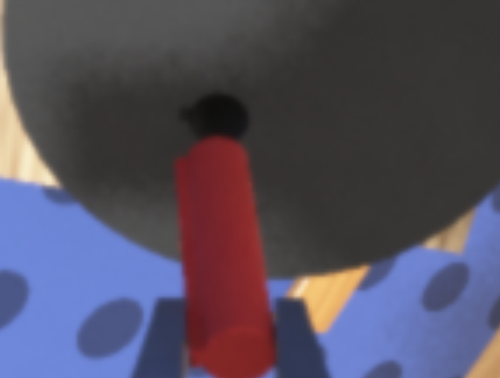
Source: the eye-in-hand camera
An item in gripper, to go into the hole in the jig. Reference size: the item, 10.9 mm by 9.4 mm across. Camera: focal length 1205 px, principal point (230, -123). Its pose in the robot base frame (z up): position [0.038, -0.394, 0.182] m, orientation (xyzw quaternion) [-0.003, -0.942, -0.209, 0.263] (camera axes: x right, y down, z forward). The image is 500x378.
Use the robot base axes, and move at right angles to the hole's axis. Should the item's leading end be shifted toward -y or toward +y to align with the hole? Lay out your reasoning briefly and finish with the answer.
Move to the right ≈ 0.3 mm, along [-0.86, -0.08, 0.50]
Move away from the viewer ≈ -1.5 mm, along [-0.05, 1.00, 0.09]
y: 0.3 × -0.08 + -1.5 × 1.0 = -1.5 mm
Answer: -y
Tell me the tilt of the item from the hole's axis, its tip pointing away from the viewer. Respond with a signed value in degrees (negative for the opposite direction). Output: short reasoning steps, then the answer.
If it were straight, the item would be seen about 34° from end-on
It's seen about 38° from end-on
Its rear end leans 38 - 34 = 4° away from the viewer, so its tip points toward the viewer
Answer: -4
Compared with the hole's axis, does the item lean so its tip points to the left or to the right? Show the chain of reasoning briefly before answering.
Tip at (216, 161)
30 mm back along its center line: (233, 307)
If it were straight, that would be at (213, 295)
The difference has a component of 20.9 px to the right
At about 7.84 px/mm, that's 20.9 / 7.84 = 2.7 mm
Its rear end leans asin(2.7 / 30) = 5° that way, so its tip points to the left
Answer: left
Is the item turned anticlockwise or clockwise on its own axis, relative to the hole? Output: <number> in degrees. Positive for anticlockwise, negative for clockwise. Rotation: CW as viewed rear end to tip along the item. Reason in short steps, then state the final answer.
Across its tip, its midline runs from (183, 162) to (248, 159)
Matched to the hole, that would run from (183, 157) to (248, 164)
So it's rolled about 11° anticlockwise
Answer: +11
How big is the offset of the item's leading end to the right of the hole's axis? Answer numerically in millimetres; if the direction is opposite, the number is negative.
-0.3
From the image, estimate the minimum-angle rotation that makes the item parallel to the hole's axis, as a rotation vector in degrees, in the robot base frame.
[3, 5, -1]
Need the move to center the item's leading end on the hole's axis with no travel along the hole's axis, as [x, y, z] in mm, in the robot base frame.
[-0.2, -1.5, 0.0]
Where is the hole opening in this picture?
(219, 120)
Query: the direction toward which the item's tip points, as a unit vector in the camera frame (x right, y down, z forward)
[-0.09, -0.41, 0.91]
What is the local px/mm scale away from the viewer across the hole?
5.5
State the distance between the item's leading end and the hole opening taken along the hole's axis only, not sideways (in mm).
9.0
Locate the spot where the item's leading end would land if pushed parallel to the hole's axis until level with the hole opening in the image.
(216, 128)
